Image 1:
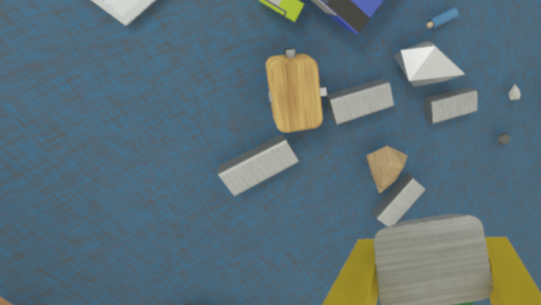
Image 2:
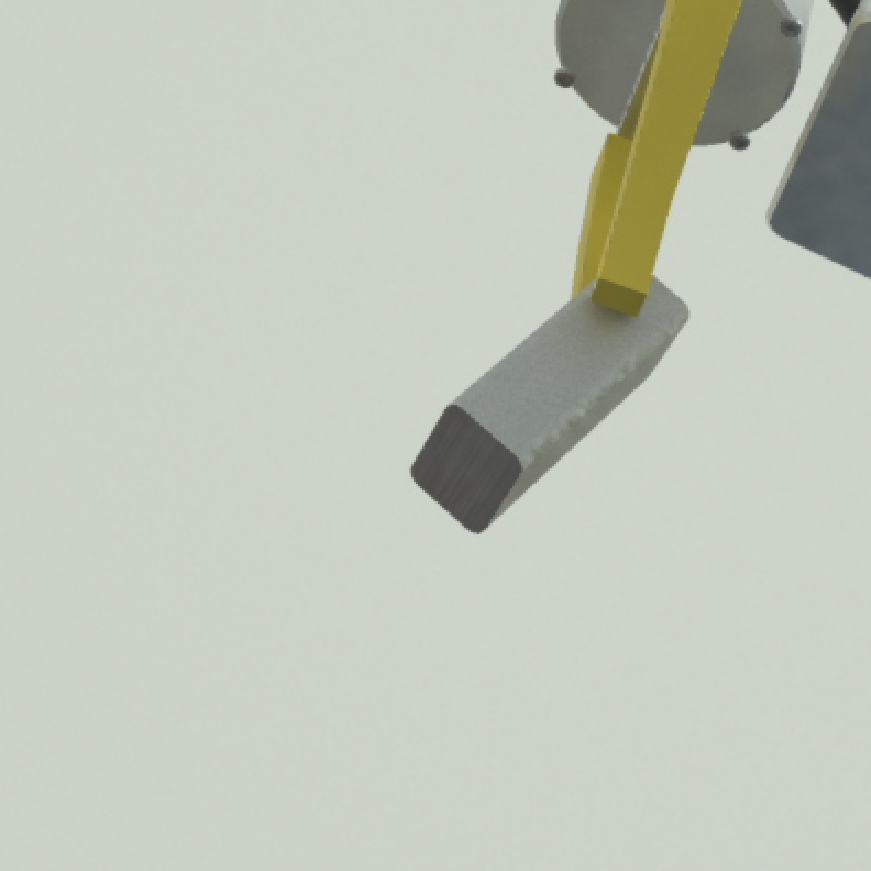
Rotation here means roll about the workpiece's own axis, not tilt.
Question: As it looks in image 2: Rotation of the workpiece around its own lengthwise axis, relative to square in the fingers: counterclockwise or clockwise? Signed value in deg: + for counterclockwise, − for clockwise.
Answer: -7
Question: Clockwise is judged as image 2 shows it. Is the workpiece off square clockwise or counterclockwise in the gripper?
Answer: Clockwise
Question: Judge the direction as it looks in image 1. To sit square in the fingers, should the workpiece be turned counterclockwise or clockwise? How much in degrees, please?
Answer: Clockwise, 7°
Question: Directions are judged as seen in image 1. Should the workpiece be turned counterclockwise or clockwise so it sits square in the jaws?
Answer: Clockwise
